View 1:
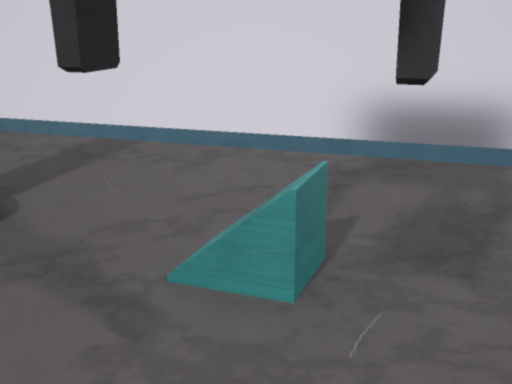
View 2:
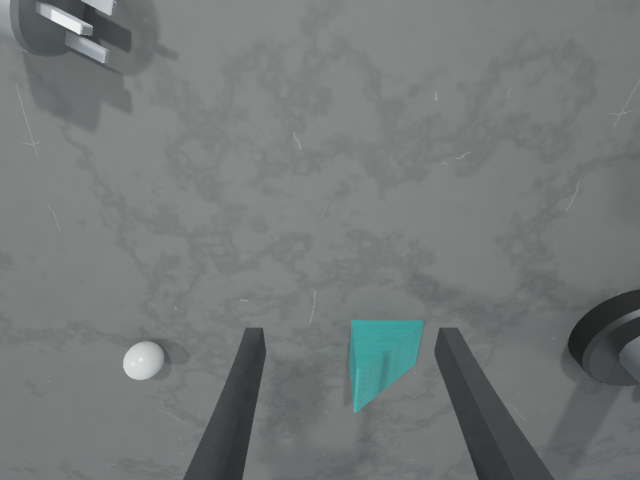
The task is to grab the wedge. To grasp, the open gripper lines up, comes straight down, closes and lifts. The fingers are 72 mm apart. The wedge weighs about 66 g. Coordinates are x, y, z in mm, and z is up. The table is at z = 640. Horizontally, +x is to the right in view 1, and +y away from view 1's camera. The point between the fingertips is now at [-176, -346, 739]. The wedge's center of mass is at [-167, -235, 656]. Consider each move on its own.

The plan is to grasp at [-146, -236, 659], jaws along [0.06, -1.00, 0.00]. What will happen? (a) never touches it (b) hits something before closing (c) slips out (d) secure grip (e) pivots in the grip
c

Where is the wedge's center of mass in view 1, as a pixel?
[267, 238]

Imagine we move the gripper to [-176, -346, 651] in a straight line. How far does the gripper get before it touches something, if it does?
All the way
